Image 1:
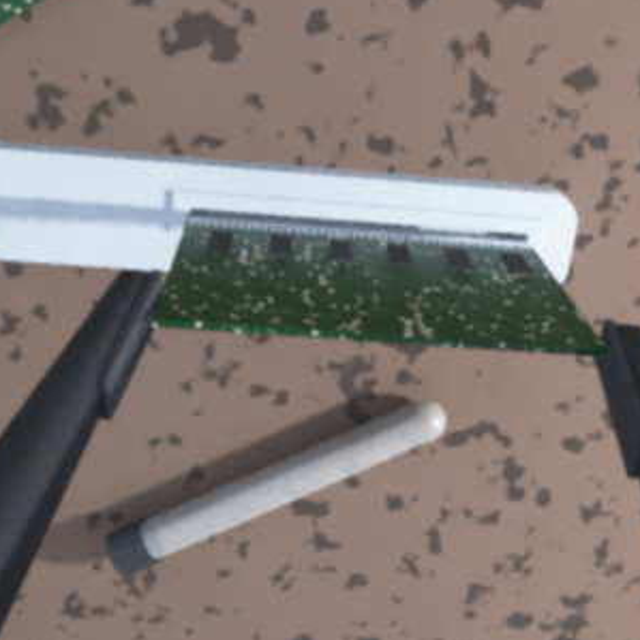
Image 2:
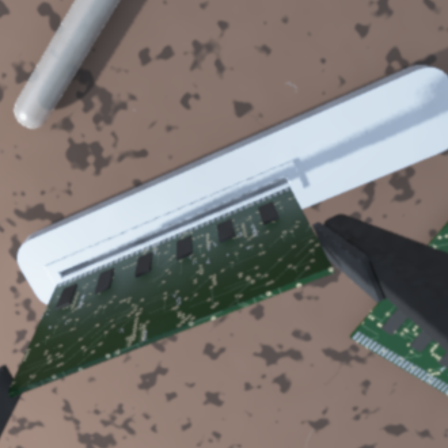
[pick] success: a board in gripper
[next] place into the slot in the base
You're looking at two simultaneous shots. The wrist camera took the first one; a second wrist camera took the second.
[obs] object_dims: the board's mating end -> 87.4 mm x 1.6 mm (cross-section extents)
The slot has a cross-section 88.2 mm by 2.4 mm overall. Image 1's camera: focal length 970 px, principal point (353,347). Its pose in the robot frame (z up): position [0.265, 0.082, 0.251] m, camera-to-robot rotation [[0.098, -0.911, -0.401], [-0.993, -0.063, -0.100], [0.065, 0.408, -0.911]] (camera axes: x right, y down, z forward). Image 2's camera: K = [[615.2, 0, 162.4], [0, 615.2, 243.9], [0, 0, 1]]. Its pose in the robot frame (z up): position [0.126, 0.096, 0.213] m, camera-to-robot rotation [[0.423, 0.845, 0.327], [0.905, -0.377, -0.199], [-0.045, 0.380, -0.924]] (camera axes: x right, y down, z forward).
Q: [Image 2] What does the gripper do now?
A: It's lined up and straight, so guide it straight in.
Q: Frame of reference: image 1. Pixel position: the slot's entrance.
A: (360,226)
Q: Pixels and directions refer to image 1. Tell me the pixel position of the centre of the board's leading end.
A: (362,236)
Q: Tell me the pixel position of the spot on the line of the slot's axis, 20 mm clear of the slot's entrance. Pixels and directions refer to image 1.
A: (366,250)
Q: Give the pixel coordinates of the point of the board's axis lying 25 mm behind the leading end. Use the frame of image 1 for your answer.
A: (369,269)
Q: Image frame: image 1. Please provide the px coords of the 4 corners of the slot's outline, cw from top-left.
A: (194,209), (522,234), (520,242), (194,218)
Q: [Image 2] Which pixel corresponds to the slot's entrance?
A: (169,229)
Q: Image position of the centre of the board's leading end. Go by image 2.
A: (169,238)
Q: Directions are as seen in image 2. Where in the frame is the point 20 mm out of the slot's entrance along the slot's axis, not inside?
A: (167,251)
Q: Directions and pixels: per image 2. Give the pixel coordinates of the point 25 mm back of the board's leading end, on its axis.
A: (167,269)
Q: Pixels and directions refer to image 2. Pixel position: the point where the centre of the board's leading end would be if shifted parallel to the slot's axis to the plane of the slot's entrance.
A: (170,229)
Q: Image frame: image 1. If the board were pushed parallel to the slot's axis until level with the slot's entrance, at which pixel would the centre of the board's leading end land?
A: (359,226)
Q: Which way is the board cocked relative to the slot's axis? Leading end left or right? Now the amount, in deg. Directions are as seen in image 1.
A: 0.4 degrees right
